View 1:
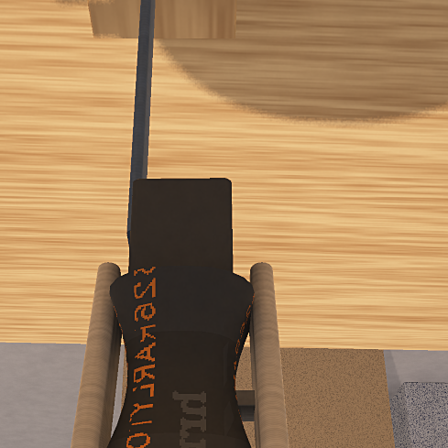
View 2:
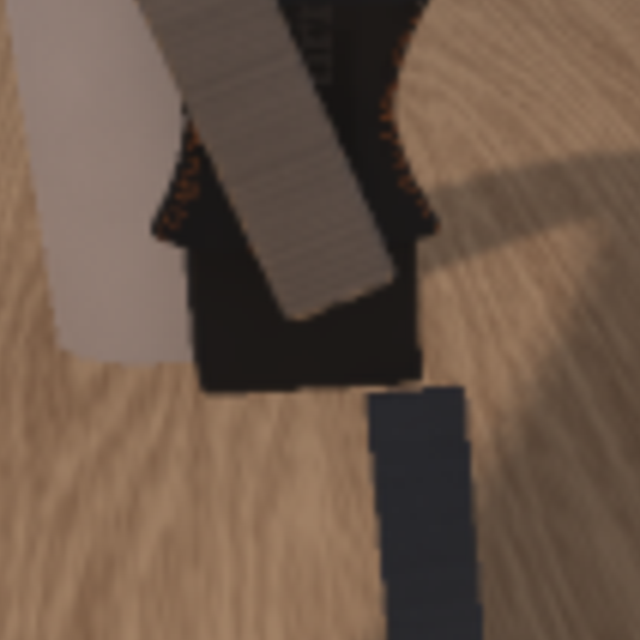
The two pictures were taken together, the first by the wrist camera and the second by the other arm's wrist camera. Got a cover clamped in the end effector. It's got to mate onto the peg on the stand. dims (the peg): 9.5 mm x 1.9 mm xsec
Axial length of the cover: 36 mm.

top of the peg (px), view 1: x=135, y=246
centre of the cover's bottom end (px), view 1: x=185, y=216
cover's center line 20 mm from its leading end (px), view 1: x=183, y=351
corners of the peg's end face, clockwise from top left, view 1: x=126, y=230, x=139, y=230, x=143, y=261, x=131, y=261
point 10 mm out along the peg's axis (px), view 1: x=132, y=306
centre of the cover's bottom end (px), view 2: x=307, y=371
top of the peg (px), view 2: x=415, y=391
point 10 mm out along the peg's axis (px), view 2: x=407, y=289
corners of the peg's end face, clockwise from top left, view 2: x=364, y=393, x=462, y=384, x=466, y=389, x=366, y=398
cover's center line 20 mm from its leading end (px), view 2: x=294, y=165
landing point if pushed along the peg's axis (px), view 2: x=307, y=376
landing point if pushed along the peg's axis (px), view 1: x=185, y=213
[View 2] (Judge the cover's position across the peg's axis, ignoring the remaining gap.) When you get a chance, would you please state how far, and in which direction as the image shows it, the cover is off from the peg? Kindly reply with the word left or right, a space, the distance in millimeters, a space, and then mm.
left 10.0 mm
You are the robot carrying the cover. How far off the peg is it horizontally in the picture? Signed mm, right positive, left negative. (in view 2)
-10.0 mm
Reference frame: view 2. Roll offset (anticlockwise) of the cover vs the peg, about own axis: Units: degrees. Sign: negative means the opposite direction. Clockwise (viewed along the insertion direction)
1
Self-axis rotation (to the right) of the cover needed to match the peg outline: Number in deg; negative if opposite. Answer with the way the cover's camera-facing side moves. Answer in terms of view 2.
-1
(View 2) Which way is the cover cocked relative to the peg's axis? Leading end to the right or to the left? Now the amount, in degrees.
2° left
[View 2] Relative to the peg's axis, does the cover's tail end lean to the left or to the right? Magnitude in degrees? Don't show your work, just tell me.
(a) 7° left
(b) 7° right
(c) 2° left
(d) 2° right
d
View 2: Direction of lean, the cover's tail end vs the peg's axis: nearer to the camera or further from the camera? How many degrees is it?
0°
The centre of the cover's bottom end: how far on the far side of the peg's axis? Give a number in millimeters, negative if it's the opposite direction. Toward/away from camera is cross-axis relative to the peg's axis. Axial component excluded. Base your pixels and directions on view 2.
6.9
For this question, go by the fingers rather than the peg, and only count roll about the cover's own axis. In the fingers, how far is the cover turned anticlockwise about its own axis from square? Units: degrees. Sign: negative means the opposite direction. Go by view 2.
1
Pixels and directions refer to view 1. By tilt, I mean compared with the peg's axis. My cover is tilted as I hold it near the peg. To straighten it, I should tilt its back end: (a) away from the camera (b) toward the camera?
b
